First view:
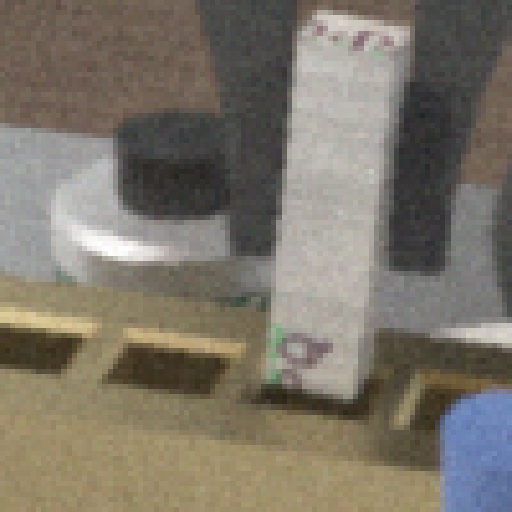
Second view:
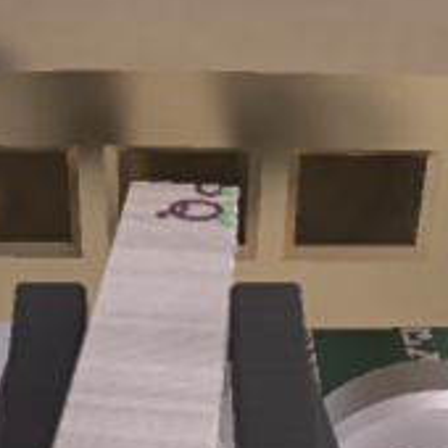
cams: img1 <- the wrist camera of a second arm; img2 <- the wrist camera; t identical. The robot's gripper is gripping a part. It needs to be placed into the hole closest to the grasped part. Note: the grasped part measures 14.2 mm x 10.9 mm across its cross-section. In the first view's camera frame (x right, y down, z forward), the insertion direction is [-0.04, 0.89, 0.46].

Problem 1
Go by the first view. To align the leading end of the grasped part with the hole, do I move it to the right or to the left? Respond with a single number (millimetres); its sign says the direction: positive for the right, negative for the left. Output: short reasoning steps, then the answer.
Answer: Tip at (318, 374), hole at (316, 384)
Gap along the axis ≈ 0.8 mm
Pushed straight in, it lands at (318, 378)
Its miss has a component of 1.4 px to the right
Scale that way ≈ 6.41 px/mm
Offset = 1.4 / 6.41 = 0.2 mm
Final answer: -0.2
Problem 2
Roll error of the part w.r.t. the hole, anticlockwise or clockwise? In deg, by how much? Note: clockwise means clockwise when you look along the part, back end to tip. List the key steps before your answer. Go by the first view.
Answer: Across its tip, its midline runs from (274, 364) to (362, 384)
Matched to the hole, that would run from (274, 364) to (362, 383)
So it's rolled about 0°
Final answer: 0°
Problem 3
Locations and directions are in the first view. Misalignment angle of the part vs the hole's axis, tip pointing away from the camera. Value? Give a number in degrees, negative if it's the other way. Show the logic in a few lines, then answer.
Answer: If it were straight, the part would be seen about 59° from end-on
It's seen about 59° from end-on
Its back end leans 59 - 59 = 0°
Final answer: 0
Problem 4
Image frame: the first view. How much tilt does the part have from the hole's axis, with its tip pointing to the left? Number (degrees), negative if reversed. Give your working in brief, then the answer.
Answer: Tip at (318, 374)
50 mm back along its center line: (351, 80)
If it were straight, that would be at (322, 78)
The difference has a component of 28.9 px to the right
At about 6.89 px/mm, that's 28.9 / 6.89 = 4.2 mm
Its back end leans asin(4.2 / 50) = 5° that way, so its tip points to the left
Final answer: 5
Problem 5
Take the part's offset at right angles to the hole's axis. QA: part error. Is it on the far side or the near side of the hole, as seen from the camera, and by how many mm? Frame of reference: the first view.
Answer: Far side, 1.7 mm
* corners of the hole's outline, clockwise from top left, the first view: (274, 353), (383, 369), (360, 416), (248, 399)
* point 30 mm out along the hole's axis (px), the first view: (319, 211)
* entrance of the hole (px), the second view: (182, 205)
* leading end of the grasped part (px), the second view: (184, 218)
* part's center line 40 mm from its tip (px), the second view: (147, 416)
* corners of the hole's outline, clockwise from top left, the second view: (116, 156), (250, 158), (246, 251), (119, 249)
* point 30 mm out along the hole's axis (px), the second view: (179, 336)
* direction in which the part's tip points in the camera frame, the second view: [0.12, -0.50, 0.86]
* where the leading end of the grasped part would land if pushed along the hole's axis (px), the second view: (184, 215)
